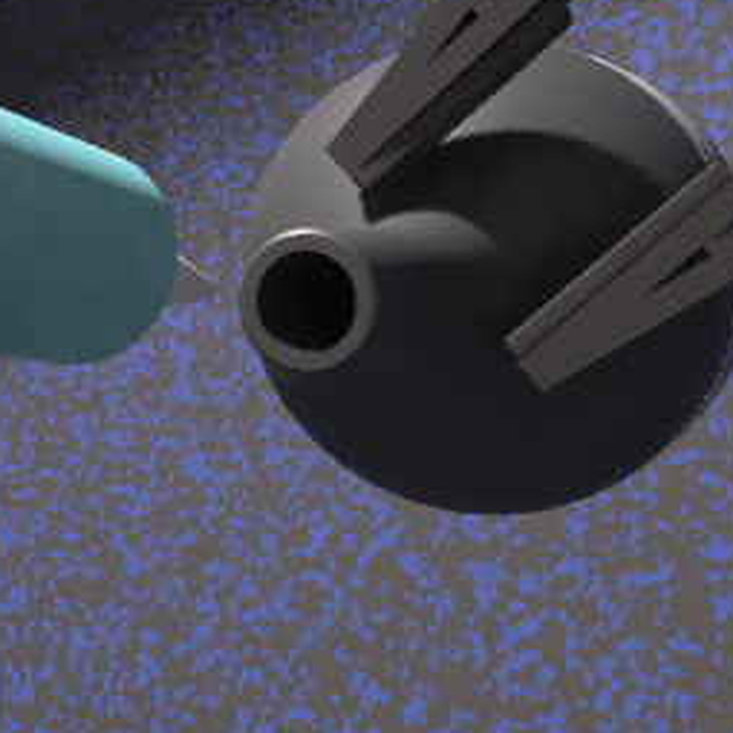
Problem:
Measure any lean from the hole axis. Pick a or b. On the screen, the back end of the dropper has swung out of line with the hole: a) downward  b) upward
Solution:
b
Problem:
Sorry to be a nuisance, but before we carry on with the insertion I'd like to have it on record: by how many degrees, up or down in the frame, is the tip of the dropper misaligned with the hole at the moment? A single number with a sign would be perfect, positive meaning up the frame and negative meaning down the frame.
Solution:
-6.8°
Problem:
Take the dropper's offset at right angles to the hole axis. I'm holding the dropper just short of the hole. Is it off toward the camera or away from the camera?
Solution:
It's off away from the camera.
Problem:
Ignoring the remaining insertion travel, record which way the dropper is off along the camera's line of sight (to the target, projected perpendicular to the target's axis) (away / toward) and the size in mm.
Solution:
Away, 4.2 mm
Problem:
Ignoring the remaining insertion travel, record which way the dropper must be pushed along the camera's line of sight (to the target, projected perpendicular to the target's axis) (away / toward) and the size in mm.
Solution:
Toward, 4.2 mm
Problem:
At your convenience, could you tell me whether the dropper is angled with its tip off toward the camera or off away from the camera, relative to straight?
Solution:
Away
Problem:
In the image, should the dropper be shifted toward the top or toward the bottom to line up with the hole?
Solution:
Toward the bottom
